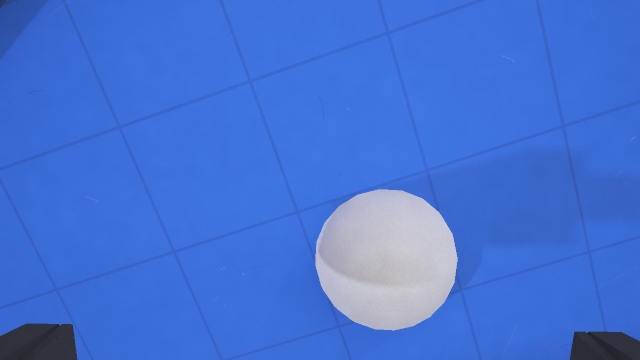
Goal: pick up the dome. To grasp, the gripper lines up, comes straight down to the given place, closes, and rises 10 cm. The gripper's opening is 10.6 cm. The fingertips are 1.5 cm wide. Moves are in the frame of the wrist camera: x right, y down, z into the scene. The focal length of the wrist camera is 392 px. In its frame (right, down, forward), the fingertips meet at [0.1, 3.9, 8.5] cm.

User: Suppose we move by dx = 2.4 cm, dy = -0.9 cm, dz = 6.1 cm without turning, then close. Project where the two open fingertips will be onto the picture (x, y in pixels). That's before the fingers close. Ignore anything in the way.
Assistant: [243, 256] and [527, 260]

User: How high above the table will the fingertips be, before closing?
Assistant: 0.5 cm

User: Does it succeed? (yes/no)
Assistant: yes
